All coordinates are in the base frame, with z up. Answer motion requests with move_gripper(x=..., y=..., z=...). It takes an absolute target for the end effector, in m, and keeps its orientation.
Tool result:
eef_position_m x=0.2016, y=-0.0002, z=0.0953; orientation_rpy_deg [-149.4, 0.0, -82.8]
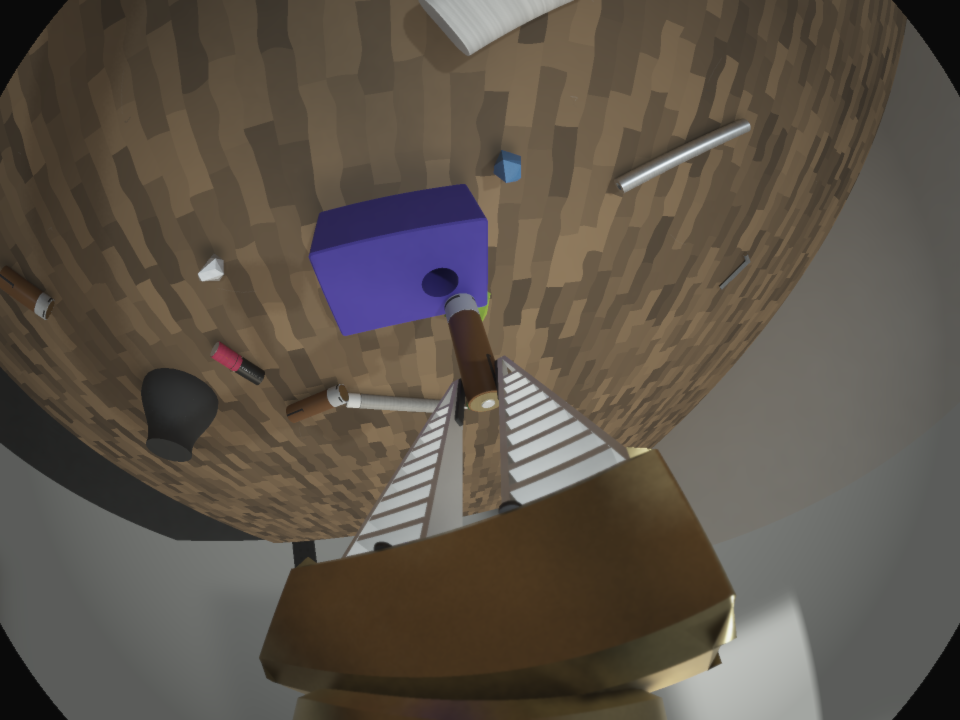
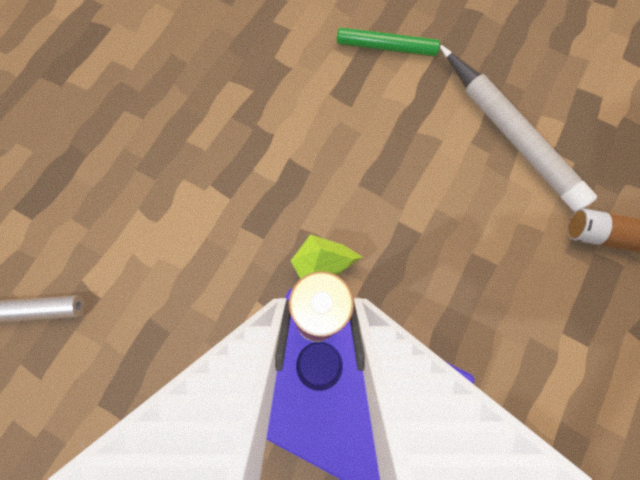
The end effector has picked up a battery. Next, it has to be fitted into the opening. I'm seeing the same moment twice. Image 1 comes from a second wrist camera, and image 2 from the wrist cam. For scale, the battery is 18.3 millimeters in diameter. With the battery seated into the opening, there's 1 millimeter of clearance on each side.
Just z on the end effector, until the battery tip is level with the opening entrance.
move_gripper(x=0.2016, y=-0.0002, z=0.0926)

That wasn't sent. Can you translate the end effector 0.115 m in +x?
move_gripper(x=0.3166, y=-0.0002, z=0.0953)
